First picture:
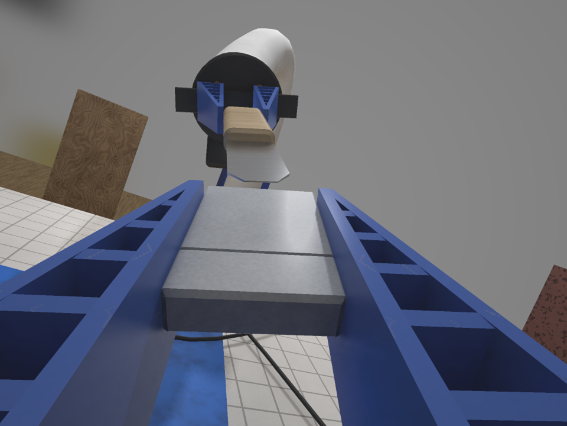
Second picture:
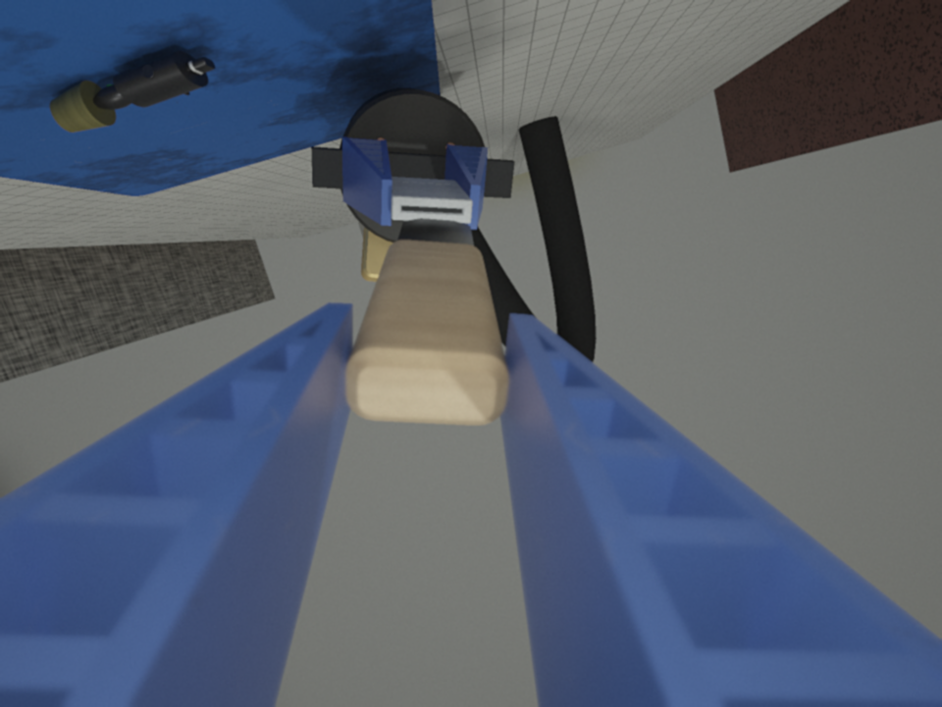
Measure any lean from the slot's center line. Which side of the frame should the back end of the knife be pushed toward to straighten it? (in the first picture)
Right
